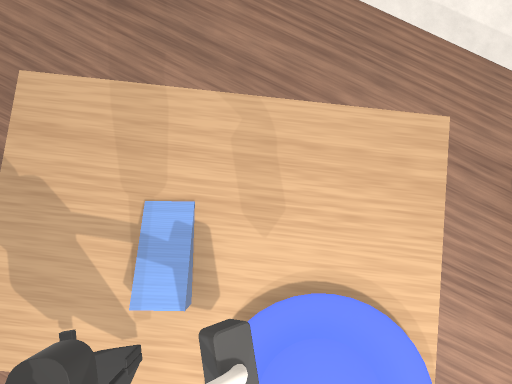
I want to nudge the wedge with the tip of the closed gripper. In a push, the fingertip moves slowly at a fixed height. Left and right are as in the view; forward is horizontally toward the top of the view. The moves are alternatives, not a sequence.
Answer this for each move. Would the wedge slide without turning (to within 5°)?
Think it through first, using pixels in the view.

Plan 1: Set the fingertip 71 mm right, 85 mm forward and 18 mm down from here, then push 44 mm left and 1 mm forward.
Center of mass: [164, 267]
Path: [210, 262] to [168, 261]
Looking along the push, its line passes 5 mm right of the center of mass.
Pushing on the right turns it counterclockwise.
Answer: No

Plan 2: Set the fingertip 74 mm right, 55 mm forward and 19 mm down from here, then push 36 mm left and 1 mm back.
Center of mass: [164, 267]
Path: [212, 292] to [178, 292]
Looking along the push, its line passes 27 mm left of the center of mass.
Pushing on the left turns it clockwise.
Answer: No

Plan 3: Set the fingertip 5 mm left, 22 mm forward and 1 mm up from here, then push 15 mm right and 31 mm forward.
Center of mass: [164, 267]
Path: [129, 330] to [145, 298]
The line of the push goes through the center of mass.
That leaves almost no lever to turn it.
Answer: Yes
